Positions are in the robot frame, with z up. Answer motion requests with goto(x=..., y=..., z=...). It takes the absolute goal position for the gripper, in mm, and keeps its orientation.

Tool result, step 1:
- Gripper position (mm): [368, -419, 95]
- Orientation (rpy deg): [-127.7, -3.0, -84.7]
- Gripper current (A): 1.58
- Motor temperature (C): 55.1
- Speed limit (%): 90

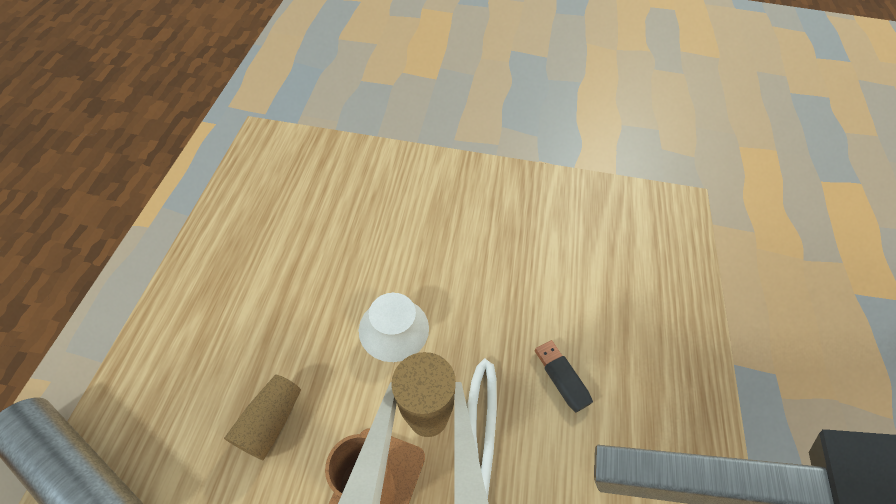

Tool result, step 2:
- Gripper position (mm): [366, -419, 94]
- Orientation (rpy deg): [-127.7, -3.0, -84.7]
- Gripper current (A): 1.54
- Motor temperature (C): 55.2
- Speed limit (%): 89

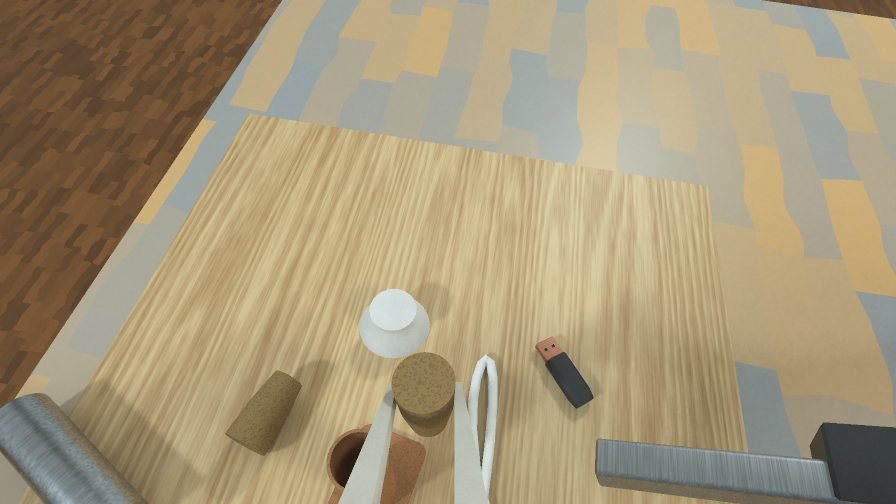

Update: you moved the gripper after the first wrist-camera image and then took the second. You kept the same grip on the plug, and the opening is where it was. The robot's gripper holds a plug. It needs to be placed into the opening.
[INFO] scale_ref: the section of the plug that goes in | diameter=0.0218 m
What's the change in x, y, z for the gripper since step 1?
[-2, 0, -1]

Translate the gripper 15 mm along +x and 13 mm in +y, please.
goto(x=381, y=-406, z=94)
